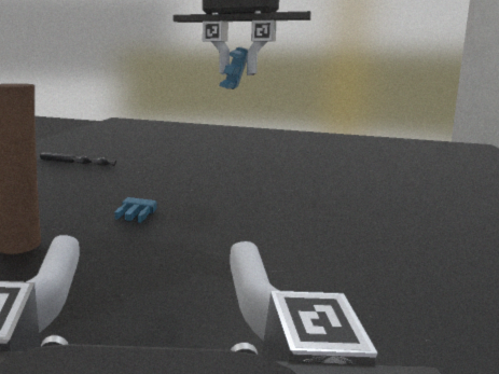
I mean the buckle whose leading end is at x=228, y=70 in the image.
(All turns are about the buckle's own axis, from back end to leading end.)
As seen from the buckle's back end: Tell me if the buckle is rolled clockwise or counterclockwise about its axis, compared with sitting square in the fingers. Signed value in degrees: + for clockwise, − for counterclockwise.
-17
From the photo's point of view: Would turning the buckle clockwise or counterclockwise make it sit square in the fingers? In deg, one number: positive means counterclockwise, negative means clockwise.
17
